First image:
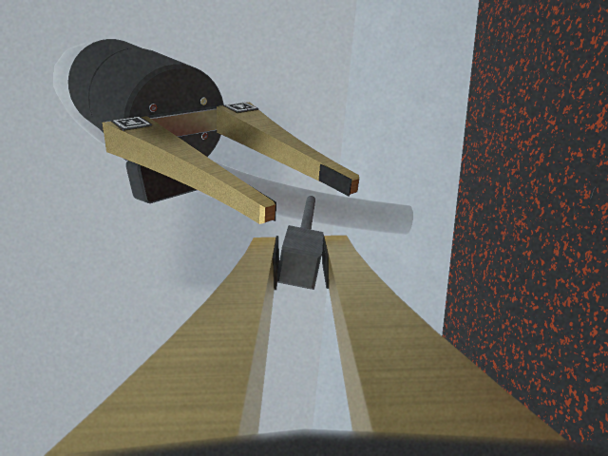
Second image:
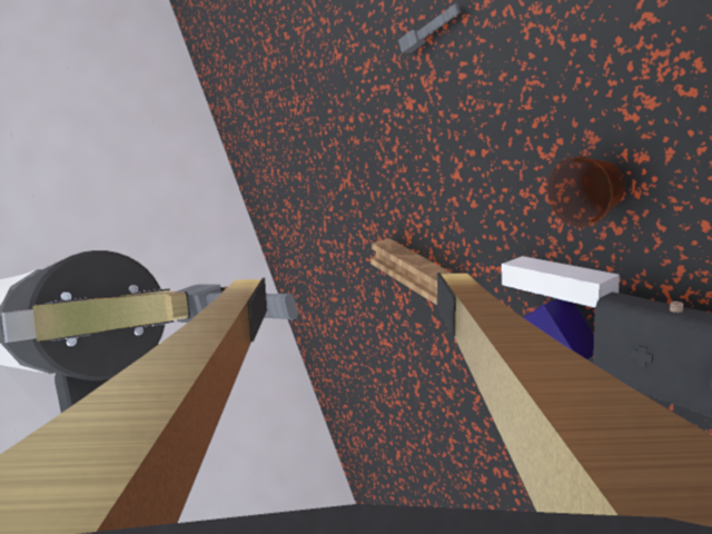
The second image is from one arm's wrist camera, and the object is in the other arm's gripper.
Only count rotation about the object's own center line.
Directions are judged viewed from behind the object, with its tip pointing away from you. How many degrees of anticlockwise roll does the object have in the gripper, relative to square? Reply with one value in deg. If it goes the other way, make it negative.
-12
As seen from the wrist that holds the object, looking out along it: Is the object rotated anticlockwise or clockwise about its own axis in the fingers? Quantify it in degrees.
clockwise, 12°
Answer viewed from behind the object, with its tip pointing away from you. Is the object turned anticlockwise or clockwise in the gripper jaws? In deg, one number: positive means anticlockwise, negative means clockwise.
-12
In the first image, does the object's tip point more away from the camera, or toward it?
away
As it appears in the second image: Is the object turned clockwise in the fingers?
no
